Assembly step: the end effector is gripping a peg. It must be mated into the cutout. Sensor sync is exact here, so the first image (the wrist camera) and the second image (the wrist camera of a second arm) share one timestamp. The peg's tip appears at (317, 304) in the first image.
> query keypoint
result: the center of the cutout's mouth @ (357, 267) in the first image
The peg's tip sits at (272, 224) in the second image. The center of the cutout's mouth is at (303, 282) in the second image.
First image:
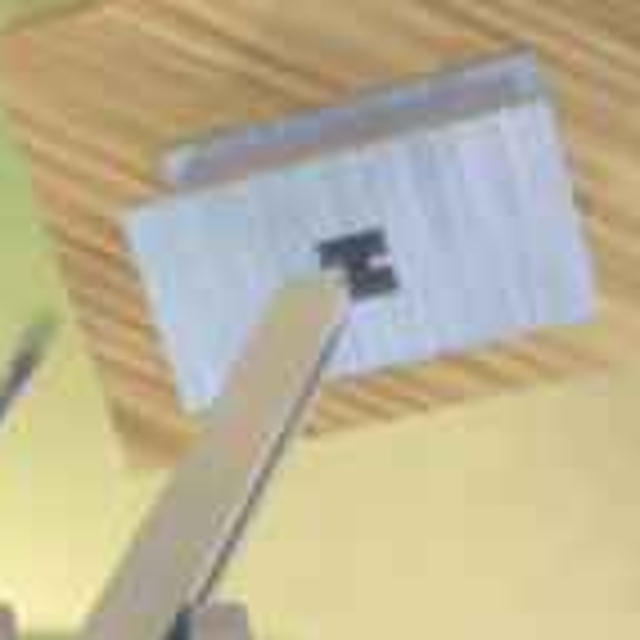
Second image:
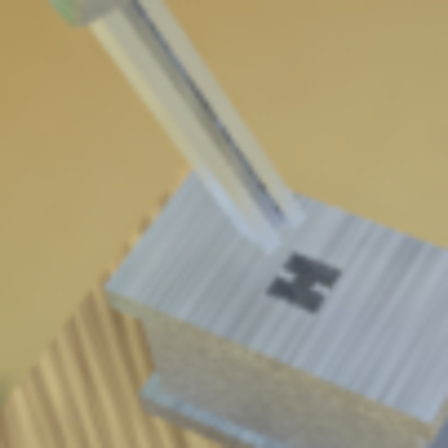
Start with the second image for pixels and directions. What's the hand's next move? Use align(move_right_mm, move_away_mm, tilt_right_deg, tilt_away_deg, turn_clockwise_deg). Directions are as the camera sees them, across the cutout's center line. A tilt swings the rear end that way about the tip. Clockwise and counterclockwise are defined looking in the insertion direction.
align(3.0, -2.7, 17, -2, -19)
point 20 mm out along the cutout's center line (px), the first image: (345, 325)
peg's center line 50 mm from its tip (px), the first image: (165, 587)
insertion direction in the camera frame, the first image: [0.22, -0.31, 0.93]
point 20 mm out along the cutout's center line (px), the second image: (290, 195)
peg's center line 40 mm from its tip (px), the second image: (144, 41)
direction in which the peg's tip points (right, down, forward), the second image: [0.32, 0.58, 0.74]
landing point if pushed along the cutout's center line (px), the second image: (281, 271)
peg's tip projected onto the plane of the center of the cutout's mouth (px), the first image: (324, 273)
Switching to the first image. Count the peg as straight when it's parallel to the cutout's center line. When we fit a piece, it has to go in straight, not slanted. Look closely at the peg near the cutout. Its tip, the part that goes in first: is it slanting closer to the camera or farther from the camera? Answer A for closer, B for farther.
A
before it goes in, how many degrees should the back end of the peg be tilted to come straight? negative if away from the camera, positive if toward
+14.8°
